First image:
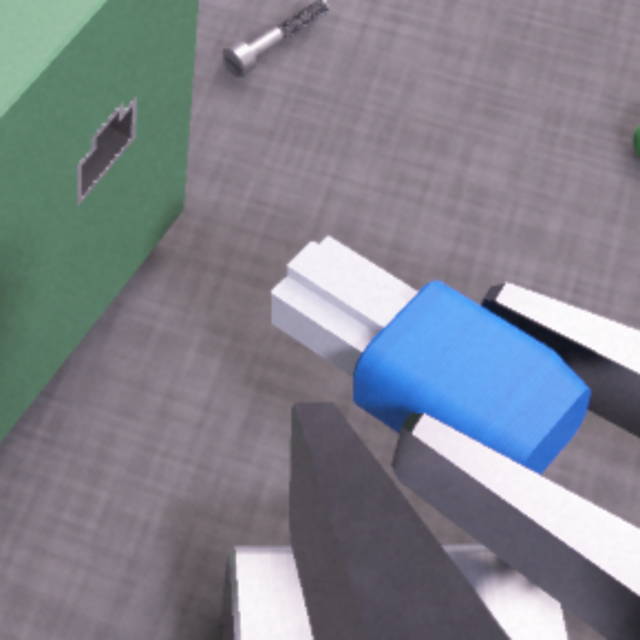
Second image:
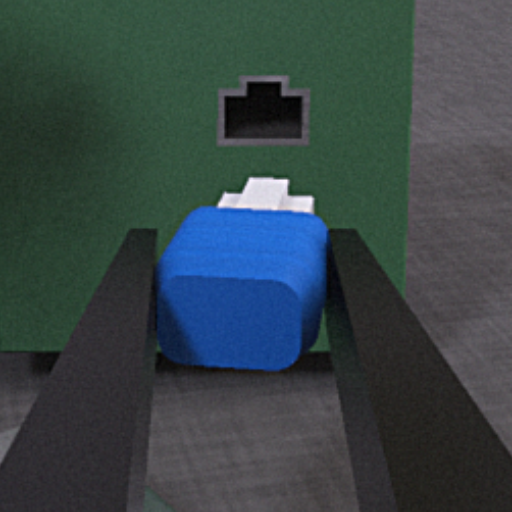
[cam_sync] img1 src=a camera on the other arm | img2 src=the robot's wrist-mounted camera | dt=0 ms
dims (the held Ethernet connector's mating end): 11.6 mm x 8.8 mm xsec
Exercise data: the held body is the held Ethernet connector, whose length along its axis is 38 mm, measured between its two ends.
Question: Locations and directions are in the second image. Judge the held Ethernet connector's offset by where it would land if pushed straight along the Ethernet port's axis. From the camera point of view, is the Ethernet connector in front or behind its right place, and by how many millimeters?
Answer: Behind, 4.5 mm
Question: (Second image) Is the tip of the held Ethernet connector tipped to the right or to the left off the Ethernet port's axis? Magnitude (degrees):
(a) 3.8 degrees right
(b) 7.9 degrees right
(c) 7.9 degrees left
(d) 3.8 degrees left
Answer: b
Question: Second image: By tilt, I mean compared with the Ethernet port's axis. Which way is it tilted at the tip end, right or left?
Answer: right
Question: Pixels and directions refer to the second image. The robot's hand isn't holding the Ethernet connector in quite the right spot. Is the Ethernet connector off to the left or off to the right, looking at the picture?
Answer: It's off to the left.
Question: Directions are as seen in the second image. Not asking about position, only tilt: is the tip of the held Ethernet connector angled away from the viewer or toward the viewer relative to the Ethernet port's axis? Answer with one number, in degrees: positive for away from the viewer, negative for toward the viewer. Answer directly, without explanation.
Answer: 7.2
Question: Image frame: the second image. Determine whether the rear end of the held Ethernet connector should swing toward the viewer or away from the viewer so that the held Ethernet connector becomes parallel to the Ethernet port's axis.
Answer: Away
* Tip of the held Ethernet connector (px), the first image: (298, 278)
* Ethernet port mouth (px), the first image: (106, 151)
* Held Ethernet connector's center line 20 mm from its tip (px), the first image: (427, 361)
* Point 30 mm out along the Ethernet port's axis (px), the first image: (304, 256)
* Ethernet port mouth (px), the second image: (263, 117)
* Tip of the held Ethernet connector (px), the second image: (268, 219)
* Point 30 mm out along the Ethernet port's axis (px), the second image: (273, 186)
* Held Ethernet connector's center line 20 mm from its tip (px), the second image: (250, 267)
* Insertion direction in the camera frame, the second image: [0.00, -0.21, 0.98]
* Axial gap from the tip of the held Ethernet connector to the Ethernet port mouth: 29.9 mm
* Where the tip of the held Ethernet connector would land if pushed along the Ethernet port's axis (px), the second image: (259, 145)
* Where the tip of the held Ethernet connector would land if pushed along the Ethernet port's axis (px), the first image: (104, 174)
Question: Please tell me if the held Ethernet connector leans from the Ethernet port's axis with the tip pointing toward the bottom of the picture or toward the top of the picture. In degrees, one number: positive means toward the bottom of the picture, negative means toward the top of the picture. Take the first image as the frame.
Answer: -4.2
